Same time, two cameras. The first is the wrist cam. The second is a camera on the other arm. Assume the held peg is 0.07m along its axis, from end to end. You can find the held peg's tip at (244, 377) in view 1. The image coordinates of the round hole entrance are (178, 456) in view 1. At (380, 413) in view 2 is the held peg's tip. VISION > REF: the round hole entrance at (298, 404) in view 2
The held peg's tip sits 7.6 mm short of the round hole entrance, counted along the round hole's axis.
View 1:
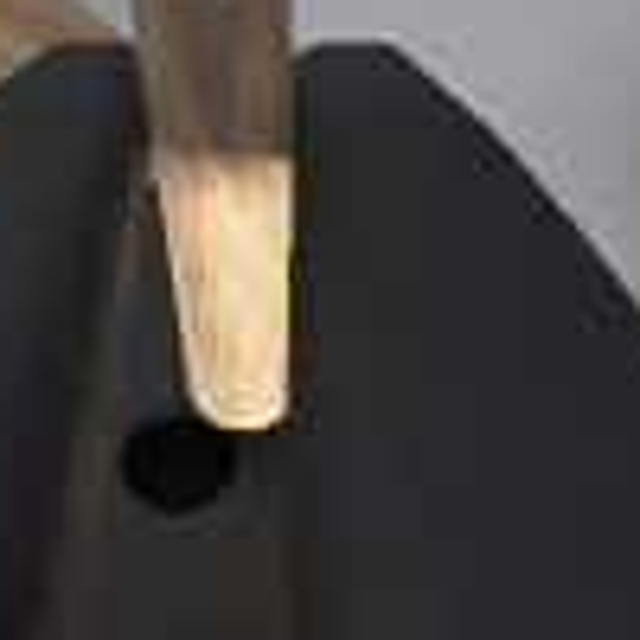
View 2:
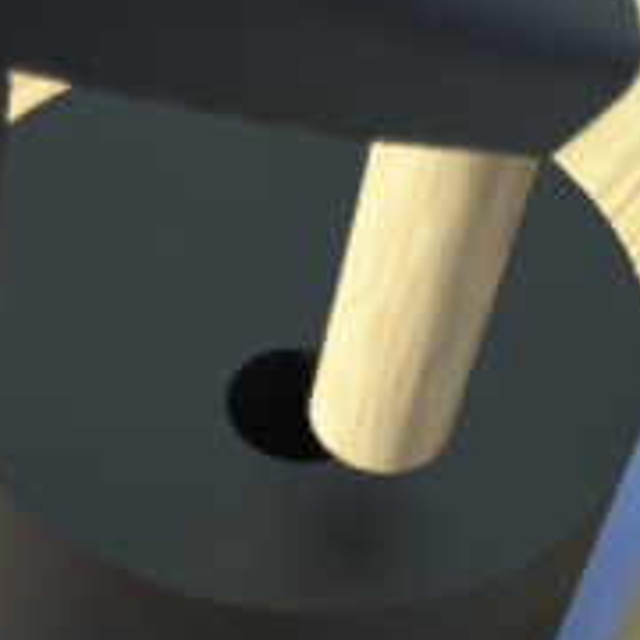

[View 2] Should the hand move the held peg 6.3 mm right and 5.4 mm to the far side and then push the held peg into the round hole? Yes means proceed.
No. That move goes the wrong way. Move the held peg 6.3 mm left and 5.4 mm to the far side. Then slide it straight in.
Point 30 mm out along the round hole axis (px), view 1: (146, 325)
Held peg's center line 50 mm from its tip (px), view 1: (219, 91)
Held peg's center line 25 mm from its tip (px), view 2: (446, 181)
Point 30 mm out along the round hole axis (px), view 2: (357, 129)
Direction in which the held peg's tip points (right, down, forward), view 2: [-0.21, 0.70, 0.68]
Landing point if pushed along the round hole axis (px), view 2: (364, 475)
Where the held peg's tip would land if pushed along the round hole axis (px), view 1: (248, 408)

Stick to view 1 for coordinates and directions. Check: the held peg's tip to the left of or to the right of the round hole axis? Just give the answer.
Right

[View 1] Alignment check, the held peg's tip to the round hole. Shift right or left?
Left

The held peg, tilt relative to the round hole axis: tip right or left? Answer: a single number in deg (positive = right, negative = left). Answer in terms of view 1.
-1

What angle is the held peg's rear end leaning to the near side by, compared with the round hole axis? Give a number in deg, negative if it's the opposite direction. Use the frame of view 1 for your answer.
0

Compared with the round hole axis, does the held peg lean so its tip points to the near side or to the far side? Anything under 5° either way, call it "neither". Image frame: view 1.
neither
